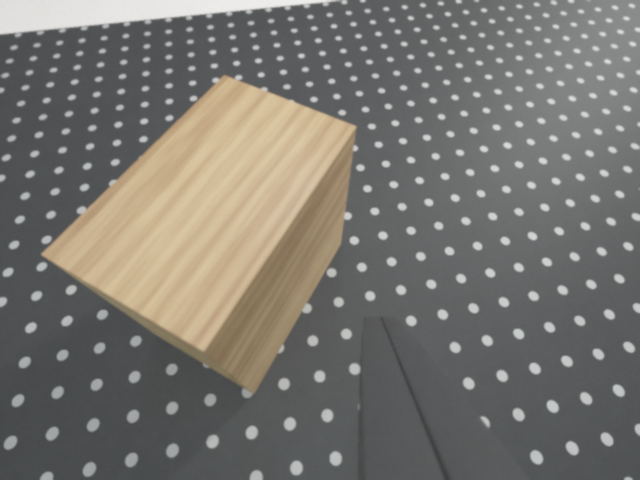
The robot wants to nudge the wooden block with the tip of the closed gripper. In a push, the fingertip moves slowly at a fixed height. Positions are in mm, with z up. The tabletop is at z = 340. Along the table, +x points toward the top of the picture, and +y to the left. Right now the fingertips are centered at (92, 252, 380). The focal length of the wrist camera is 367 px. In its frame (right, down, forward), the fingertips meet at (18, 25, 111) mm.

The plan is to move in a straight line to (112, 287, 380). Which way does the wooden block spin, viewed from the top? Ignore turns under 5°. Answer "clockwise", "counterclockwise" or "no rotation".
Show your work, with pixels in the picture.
The push goes from (379, 322) to (267, 261).
In the picture, it goes mostly left.
The center of mass is at (240, 247). Projected to the push's height, it's at (238, 241).
The push's line passes through the center of mass.
Pushing left, through the center of mass, slides it with almost no turn.
Answer: no rotation
